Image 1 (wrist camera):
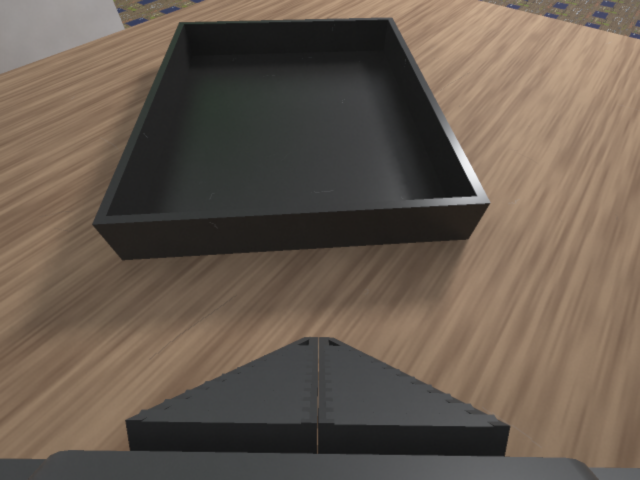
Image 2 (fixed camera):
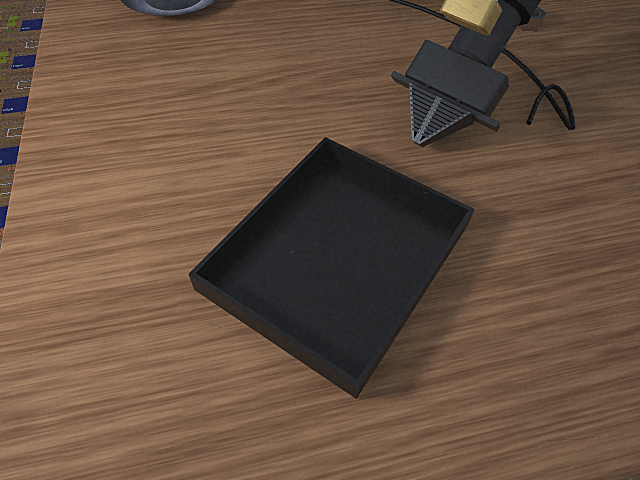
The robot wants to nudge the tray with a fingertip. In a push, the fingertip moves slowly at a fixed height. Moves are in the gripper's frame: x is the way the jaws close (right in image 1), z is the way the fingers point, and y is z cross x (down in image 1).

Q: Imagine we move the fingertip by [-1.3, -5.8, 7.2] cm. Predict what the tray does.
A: It slides along with almost no turn.

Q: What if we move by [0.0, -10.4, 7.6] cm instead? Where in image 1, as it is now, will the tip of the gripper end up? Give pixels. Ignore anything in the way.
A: [322, 65]

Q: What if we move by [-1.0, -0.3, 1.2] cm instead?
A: [289, 328]
